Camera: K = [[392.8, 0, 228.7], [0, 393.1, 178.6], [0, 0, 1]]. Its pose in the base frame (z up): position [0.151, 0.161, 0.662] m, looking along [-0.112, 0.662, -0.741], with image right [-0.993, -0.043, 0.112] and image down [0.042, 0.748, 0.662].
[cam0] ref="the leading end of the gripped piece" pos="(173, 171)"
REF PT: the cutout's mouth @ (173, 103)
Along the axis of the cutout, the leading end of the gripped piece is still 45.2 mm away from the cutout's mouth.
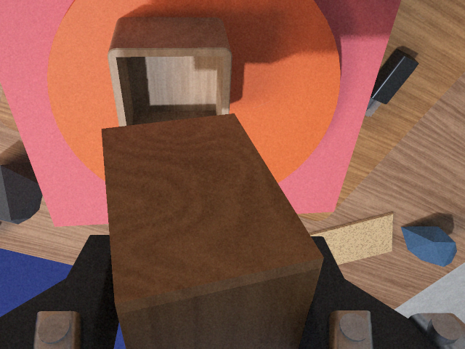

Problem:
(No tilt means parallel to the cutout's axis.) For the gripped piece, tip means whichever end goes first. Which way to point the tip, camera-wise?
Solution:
Toward the camera.

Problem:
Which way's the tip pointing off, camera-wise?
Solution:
Away from the camera.

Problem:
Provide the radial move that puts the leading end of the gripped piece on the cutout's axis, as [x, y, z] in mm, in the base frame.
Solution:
[0.0, 6.0, 0.0]

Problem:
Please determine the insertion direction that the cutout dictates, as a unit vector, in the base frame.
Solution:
[0.00, 0.00, -1.00]

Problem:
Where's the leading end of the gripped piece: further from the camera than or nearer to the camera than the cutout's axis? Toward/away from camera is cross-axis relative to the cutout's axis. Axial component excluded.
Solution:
nearer

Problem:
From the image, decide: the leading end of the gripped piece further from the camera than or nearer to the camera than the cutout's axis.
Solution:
nearer

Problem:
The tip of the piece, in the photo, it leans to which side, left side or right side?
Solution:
left

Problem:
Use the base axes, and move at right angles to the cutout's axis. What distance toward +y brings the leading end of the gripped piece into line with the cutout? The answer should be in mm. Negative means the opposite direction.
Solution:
6.0

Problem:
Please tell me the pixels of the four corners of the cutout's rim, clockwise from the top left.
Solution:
(115, 56), (224, 56), (220, 141), (129, 144)

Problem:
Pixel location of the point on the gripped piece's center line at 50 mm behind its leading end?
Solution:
(224, 340)

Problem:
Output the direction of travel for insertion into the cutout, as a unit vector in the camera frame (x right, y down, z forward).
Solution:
[-0.11, -0.66, 0.74]

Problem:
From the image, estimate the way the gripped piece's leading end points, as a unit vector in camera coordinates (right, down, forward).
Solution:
[-0.28, -0.60, 0.75]

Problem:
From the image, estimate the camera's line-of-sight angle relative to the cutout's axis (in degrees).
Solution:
31 deg

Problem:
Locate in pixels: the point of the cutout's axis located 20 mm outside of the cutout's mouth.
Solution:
(173, 135)

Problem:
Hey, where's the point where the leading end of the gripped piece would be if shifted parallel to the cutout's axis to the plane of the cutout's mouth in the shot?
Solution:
(172, 88)

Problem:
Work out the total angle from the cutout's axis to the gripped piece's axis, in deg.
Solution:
11 deg
